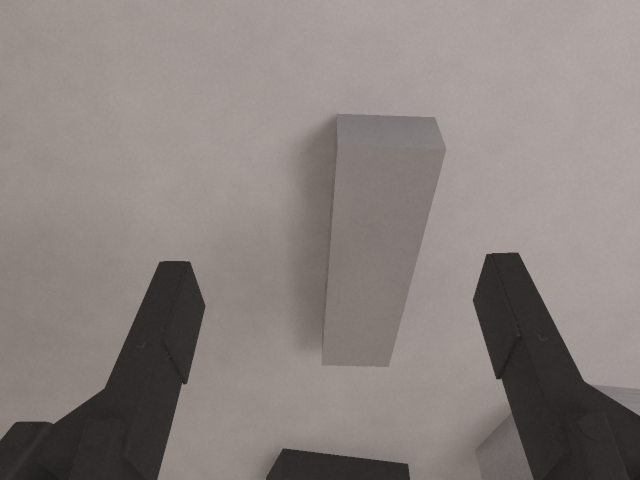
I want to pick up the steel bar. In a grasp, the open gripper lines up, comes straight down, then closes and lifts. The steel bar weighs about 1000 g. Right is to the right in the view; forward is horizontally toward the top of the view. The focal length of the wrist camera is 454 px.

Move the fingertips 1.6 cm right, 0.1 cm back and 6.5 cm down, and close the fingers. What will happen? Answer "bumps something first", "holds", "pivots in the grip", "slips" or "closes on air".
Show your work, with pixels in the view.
Open fingertips: [275, 159] and [479, 152]
Their height above the table: 1.3 cm
Way in: clear.
The fingers overlap it by 0.9 cm from their tips.
Width at the pads: 3.9 cm
Once gripped, the pads press on it head-on.
Weight: about 1000 g
Center of mass: [367, 264], 6.4 cm horizontally from the middle of where it's gripped
That's more twist than the pads can resist.
Answer: pivots in the grip

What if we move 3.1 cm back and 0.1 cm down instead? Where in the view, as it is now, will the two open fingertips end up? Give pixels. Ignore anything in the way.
[216, 342] and [454, 338]

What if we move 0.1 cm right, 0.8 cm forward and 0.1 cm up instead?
[196, 269] and [492, 262]

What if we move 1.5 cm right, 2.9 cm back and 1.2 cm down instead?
[264, 312] and [493, 307]

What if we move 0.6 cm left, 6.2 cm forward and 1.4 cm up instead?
[73, 100] and [553, 82]
